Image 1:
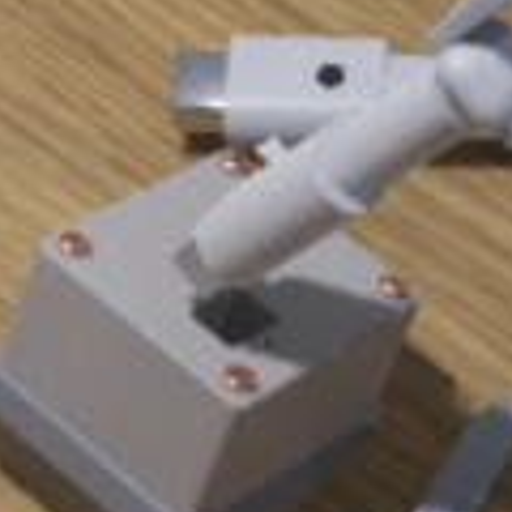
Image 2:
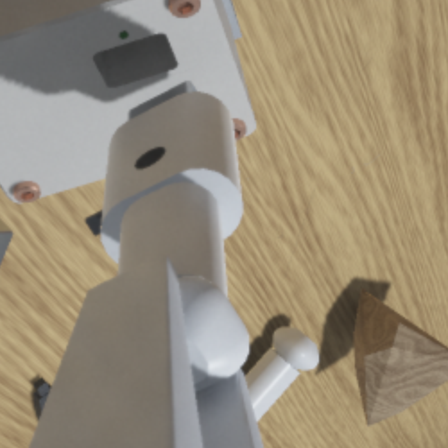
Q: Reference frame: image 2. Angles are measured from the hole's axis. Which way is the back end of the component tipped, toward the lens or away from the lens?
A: Toward the lens

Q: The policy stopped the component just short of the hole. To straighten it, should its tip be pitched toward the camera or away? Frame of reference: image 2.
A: Its tip should be pitched toward the camera.

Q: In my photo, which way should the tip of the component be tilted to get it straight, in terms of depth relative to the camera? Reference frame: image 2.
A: Toward the camera

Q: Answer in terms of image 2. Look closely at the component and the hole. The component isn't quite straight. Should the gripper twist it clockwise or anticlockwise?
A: clockwise

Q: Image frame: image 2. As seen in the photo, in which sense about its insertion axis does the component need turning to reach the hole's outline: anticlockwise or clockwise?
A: clockwise

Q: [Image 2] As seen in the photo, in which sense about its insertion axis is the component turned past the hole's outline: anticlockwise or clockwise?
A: anticlockwise

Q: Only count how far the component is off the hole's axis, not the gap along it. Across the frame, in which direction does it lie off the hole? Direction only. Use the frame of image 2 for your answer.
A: right

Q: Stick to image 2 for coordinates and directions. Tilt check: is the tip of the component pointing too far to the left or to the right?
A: right

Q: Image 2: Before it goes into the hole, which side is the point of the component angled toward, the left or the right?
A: It's angled toward the right.

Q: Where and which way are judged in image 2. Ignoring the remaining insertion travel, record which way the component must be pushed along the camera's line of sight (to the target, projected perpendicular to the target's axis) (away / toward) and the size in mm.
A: Toward, 8 mm

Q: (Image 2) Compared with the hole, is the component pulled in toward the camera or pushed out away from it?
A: Pushed out

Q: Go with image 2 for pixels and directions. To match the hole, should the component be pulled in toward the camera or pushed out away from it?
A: Pulled in
